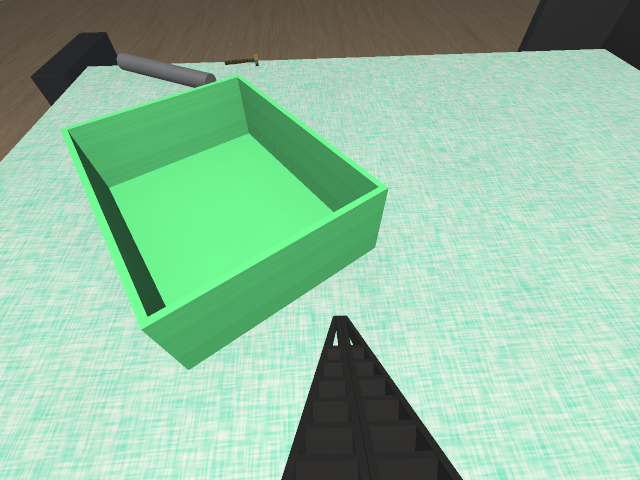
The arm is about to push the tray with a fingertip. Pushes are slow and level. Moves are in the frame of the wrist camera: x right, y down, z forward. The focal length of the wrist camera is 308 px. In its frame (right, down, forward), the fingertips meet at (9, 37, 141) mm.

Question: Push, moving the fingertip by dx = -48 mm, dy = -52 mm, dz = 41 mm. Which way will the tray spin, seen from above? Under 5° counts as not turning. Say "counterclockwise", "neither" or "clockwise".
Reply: neither
